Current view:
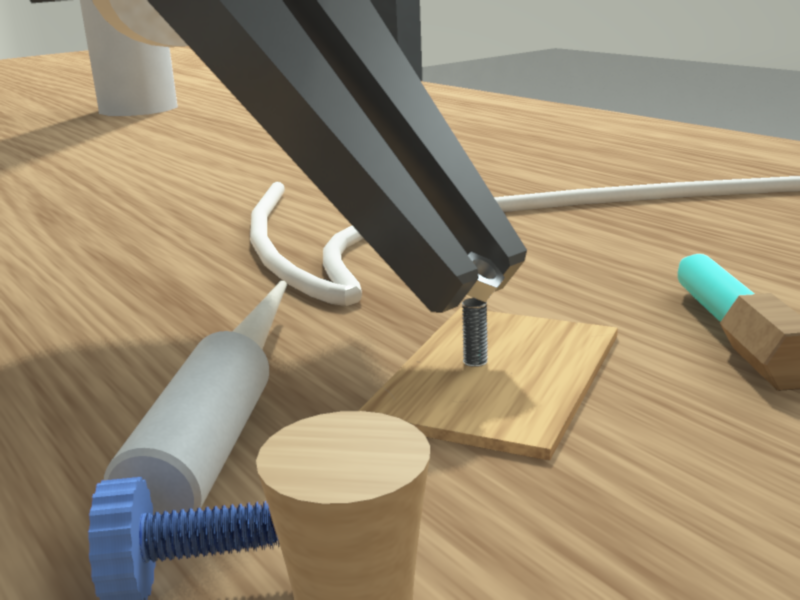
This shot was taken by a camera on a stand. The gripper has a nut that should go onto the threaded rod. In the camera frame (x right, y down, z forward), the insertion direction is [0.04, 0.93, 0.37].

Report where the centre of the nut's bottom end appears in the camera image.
(472, 285)
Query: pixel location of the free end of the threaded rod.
(474, 301)
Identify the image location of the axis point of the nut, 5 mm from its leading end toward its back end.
(483, 269)
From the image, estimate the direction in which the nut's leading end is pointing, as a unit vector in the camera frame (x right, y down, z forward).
[-0.46, 0.68, 0.57]
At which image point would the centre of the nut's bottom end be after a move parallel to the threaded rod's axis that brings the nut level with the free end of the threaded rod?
(472, 301)
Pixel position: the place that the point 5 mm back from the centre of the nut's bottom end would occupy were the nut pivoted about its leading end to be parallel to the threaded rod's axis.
(472, 264)
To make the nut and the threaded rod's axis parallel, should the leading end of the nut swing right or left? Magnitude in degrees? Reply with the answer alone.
right, 31 degrees
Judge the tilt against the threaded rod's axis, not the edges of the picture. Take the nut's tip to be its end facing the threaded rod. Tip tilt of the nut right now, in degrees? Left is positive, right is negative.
+31°
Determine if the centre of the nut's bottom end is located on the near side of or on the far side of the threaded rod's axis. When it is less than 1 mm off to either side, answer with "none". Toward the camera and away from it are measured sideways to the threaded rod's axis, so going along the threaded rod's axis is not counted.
none
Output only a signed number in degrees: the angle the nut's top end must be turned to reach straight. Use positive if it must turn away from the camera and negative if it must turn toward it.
16
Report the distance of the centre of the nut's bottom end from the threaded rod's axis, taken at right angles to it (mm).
0.6 mm
